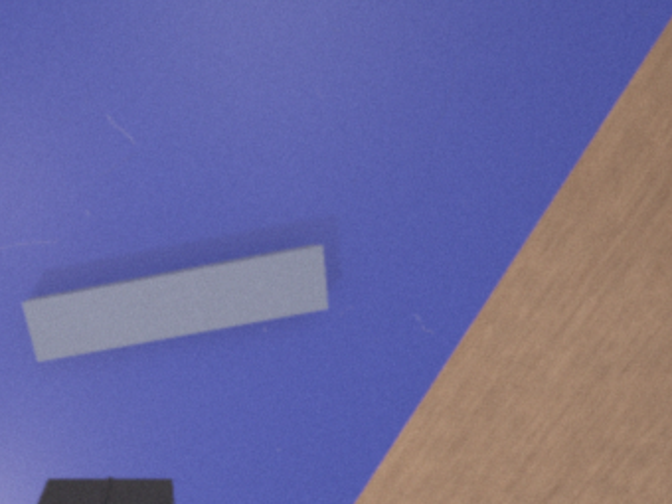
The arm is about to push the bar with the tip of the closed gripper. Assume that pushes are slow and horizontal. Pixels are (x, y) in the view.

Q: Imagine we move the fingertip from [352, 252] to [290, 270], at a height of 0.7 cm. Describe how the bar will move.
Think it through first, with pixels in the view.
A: In the view, it goes mostly left.
The center of mass is at [174, 303].
The push's line passes through the center of mass.
Pushing left, through the center of mass, slides it with almost no turn.
Answer: It slides along with almost no turn.
